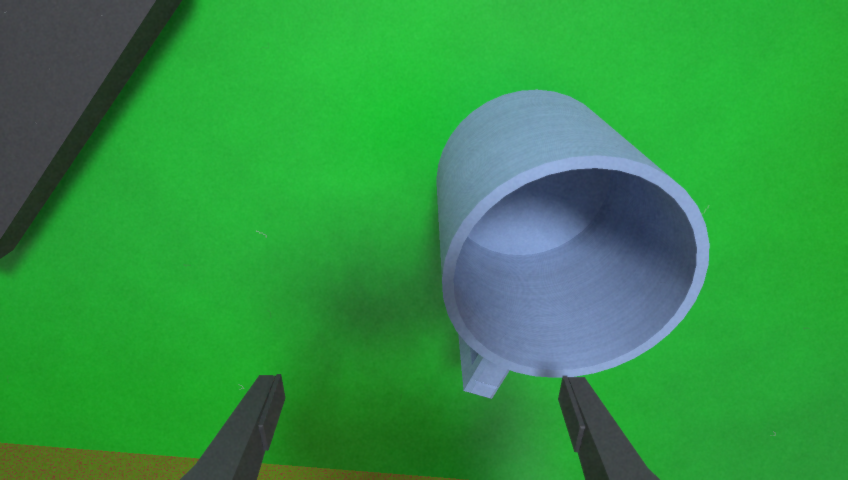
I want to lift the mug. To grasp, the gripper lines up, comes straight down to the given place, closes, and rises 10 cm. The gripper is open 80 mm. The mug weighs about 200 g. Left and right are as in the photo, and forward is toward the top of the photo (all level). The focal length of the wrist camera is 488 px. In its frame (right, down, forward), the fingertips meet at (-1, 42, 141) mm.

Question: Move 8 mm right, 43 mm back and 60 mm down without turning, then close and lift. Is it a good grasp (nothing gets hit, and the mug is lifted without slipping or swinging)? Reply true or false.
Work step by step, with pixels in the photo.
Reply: Open fingertips: (350, 355) and (532, 356)
Their height above the table: 40 mm
Way in: clear.
The fingers overlap it by 28 mm from their tips.
They meet a corner or a slope.
That's too steep for friction to hold.
Answer: false
